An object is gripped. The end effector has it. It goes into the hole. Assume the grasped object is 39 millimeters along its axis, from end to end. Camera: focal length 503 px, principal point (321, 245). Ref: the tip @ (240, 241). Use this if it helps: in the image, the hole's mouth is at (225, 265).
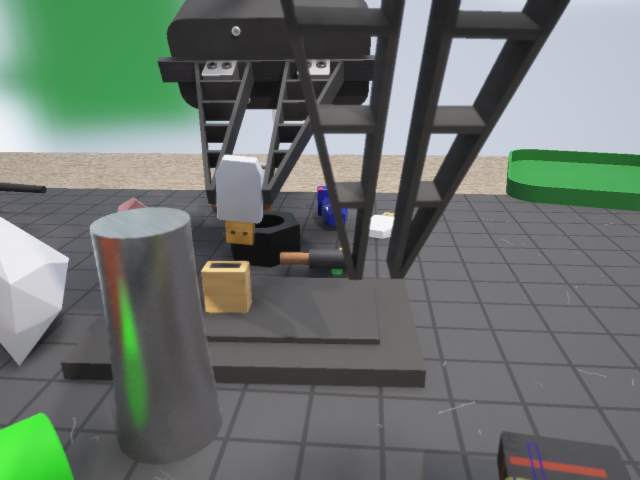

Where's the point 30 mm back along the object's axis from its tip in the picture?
(239, 179)
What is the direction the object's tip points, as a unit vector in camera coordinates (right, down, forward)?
[-0.08, 0.85, 0.52]
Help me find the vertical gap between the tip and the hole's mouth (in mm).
5.2 mm
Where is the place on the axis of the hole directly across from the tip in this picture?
(224, 254)
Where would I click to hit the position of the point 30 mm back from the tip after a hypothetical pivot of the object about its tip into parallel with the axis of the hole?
(235, 174)
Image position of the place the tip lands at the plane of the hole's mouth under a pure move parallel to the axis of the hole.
(241, 252)
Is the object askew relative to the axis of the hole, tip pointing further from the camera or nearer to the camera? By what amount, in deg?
further, 11 deg
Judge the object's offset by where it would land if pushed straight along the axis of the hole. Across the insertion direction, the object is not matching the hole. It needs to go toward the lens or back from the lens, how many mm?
Toward the lens, 13.3 mm.
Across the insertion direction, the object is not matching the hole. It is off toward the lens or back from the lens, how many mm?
Back from the lens, 13.3 mm.
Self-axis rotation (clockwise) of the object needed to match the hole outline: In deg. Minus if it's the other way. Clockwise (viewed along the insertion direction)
0
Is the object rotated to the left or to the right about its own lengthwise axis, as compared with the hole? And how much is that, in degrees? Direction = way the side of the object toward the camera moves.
0 deg
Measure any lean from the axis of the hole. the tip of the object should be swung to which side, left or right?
right
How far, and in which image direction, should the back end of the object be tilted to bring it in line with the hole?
3° to the left
